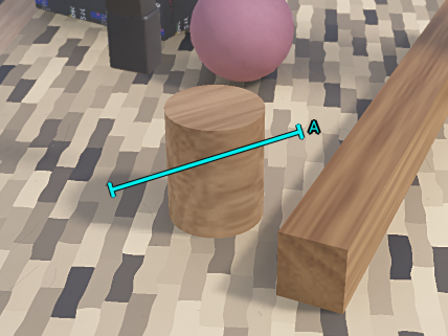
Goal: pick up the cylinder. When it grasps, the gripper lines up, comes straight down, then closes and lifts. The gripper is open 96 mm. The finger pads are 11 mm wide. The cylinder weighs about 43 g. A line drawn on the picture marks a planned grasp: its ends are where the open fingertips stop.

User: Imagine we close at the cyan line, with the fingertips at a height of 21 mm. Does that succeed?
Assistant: Yes
